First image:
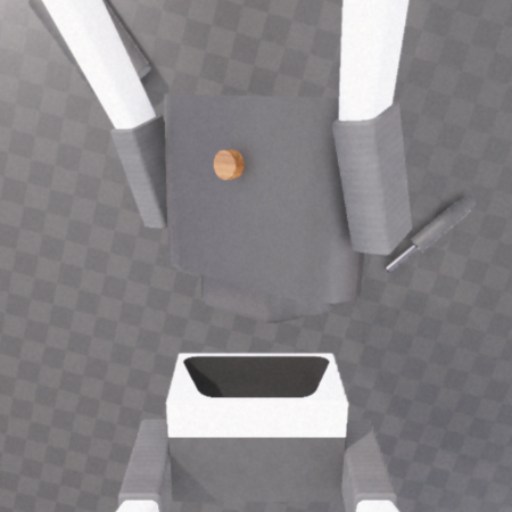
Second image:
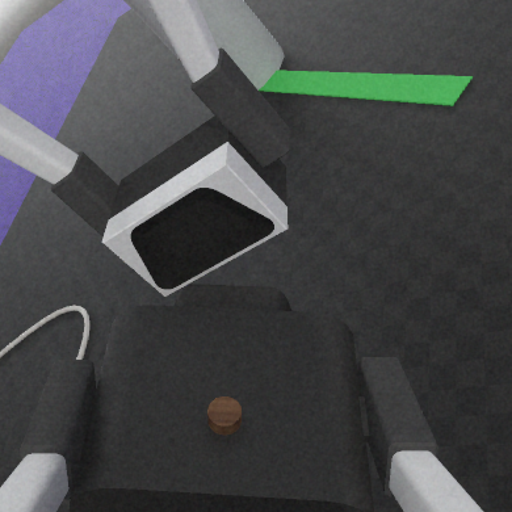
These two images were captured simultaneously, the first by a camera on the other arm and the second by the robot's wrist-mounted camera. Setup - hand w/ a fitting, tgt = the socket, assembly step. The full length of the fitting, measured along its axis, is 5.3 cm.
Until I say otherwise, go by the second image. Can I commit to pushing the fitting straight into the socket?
No. Roll the fitting 39° anticlockwise, as seen from its tail end. Shift the fitting 12 mm to the left and 13 mm toward the viewer. Then guide it straight in.
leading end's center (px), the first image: (257, 304)
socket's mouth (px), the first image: (256, 375)
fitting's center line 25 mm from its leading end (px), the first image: (259, 211)
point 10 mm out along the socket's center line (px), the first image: (256, 338)
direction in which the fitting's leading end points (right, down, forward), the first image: [-0.02, 0.95, 0.32]
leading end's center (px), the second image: (232, 311)
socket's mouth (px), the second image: (192, 236)
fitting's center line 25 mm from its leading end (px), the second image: (227, 397)
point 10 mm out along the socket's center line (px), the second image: (188, 263)
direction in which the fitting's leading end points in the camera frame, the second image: [0.07, -0.64, 0.77]
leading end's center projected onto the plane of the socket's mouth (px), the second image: (234, 278)
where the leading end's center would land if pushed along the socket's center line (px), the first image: (256, 345)

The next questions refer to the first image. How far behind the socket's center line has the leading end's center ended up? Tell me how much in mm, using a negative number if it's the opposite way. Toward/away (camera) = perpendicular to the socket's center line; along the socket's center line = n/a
17

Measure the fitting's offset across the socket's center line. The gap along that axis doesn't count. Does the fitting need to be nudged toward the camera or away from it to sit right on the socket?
Toward it

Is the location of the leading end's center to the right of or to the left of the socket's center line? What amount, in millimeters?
0 mm

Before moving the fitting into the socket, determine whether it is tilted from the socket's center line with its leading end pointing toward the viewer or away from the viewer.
toward

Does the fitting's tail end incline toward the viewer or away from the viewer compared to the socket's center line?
away
